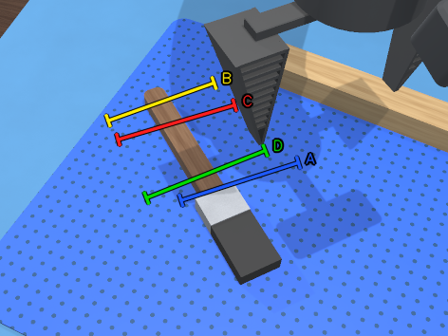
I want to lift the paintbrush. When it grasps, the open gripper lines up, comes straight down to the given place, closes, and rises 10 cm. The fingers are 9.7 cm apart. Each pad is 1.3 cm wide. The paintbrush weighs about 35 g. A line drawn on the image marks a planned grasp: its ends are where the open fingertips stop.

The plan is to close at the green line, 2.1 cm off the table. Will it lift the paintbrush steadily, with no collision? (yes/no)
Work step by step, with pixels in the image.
Open fingertips: [146, 197] and [265, 150]
Way in: clear.
Between the pads: nothing. They close 0.9 cm short of it.
Answer: no
